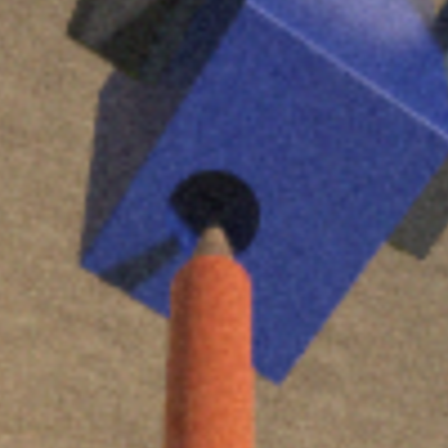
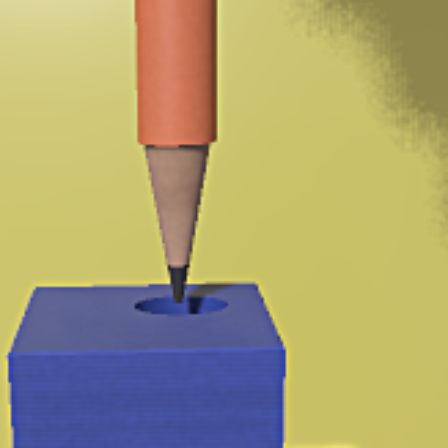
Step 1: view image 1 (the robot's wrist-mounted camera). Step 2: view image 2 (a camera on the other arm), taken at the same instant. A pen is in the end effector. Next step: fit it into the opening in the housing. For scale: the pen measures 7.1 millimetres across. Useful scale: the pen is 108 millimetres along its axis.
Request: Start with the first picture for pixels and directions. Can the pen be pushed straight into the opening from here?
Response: Yes. It's lined up and straight, so slide it straight in.
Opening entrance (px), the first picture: (212, 216)
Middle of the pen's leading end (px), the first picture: (212, 221)
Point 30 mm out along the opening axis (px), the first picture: (209, 373)
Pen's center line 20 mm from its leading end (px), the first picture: (210, 322)
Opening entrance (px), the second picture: (180, 305)
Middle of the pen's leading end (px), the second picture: (178, 303)
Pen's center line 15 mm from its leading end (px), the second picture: (177, 138)
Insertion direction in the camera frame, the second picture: [0.03, 0.93, 0.38]
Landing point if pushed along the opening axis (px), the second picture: (178, 304)
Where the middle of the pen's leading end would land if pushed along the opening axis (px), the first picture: (212, 220)
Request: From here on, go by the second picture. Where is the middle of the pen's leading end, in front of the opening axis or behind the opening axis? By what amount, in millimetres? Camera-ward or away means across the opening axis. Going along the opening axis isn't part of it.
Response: 0 mm
